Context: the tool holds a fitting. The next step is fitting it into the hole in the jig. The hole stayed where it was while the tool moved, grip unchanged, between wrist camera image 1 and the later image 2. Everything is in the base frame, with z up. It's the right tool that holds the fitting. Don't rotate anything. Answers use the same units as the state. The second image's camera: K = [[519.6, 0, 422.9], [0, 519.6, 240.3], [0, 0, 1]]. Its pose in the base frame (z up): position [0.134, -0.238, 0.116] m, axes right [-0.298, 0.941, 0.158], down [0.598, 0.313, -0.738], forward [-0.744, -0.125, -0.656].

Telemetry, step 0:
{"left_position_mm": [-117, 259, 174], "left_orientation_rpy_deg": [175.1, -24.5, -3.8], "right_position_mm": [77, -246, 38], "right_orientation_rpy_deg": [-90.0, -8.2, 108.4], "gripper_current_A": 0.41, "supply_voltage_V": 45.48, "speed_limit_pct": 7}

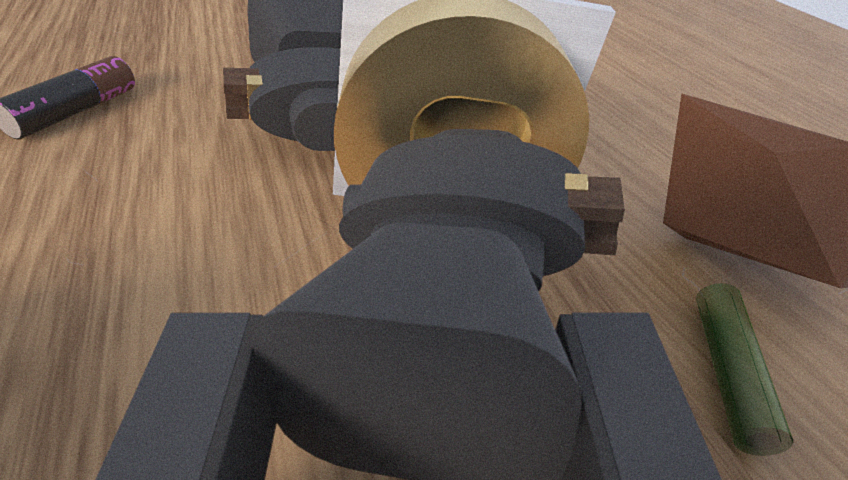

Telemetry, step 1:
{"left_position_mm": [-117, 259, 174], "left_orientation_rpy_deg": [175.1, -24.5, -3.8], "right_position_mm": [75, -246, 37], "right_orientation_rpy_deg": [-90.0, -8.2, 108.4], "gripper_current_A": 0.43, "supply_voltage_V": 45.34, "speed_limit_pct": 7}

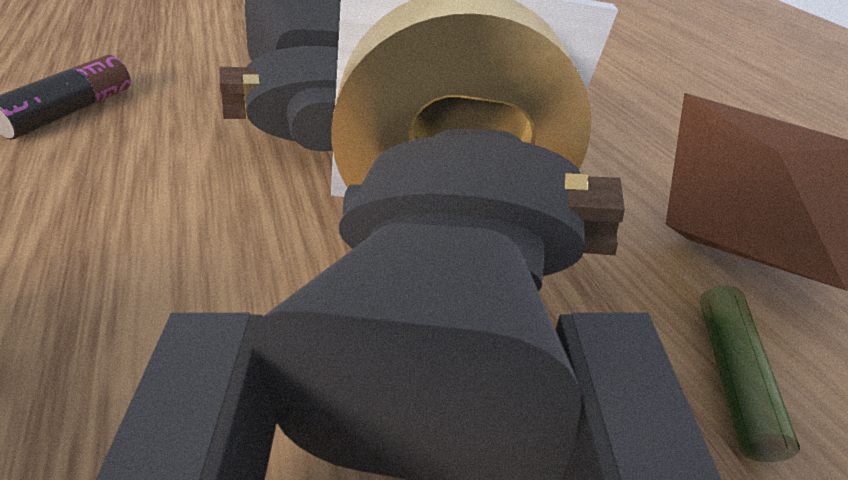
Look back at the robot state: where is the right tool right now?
[75, -246, 37]
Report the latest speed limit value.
7%
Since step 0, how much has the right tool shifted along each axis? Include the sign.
[-2, 0, -1]
